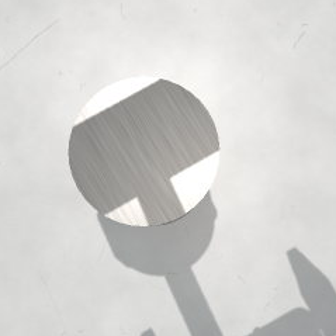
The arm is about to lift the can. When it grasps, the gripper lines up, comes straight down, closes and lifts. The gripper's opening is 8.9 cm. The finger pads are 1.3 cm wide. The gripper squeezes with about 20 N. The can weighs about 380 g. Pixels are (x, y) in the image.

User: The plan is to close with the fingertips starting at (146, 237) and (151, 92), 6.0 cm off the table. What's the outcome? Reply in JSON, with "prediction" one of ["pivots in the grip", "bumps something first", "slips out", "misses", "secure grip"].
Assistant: {"prediction": "secure grip"}
